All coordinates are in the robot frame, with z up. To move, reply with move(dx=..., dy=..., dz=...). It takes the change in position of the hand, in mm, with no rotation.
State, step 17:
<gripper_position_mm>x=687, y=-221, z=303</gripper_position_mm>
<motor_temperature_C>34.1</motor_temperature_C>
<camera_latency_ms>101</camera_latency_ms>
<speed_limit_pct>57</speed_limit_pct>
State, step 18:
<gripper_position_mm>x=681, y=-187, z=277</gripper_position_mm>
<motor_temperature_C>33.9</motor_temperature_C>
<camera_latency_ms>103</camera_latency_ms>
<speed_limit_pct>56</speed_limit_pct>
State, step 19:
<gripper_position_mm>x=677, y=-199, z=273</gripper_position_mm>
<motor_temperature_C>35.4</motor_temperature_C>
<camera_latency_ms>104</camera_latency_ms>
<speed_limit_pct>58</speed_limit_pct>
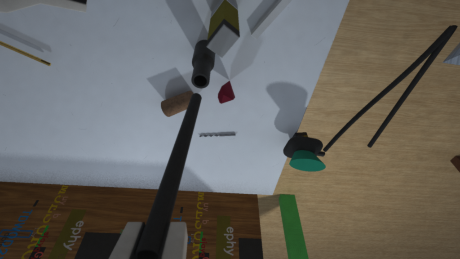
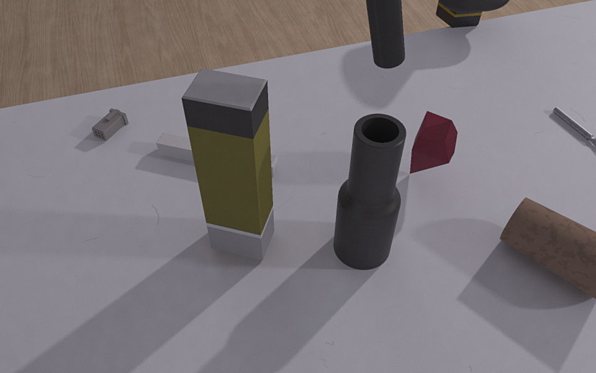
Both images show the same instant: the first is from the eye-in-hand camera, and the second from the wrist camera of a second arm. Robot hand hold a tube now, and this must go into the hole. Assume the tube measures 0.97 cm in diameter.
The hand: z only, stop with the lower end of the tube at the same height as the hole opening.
move(dx=0, dy=0, dz=-31)
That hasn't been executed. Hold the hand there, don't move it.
move(dx=0, dy=0, dz=0)
